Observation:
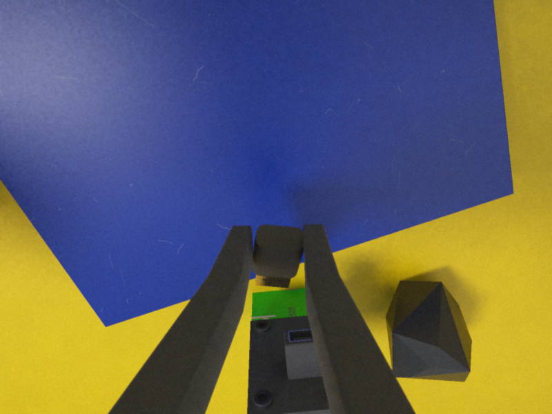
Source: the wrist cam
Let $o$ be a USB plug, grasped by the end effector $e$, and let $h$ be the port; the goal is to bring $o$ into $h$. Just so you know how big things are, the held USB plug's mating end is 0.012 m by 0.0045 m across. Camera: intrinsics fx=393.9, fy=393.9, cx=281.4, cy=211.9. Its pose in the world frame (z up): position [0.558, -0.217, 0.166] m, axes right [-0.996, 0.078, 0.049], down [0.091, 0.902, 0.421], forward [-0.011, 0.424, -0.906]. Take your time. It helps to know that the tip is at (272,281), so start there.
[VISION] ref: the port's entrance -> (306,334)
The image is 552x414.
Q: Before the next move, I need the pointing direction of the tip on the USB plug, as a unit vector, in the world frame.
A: [0.14, 0.84, -0.52]
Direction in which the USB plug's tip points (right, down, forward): [-0.10, 0.55, 0.83]

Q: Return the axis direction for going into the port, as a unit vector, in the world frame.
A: [0.00, 1.00, 0.00]

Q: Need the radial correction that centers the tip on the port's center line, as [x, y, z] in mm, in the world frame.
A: [-10.5, 0.0, 8.6]

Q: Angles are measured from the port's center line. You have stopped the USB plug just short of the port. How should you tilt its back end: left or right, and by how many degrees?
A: Left, 8°

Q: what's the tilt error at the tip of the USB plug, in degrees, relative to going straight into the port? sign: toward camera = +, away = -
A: -32°

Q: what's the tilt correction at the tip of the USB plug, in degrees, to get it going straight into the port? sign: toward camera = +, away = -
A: +32°

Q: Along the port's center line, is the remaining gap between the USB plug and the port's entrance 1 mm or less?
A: No

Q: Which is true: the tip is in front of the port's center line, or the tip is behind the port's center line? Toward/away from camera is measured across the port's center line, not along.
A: Behind

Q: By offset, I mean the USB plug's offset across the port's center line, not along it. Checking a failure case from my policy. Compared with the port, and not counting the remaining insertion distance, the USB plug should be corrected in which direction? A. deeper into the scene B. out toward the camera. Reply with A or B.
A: B
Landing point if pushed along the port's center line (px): (276,321)
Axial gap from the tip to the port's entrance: 18.3 mm
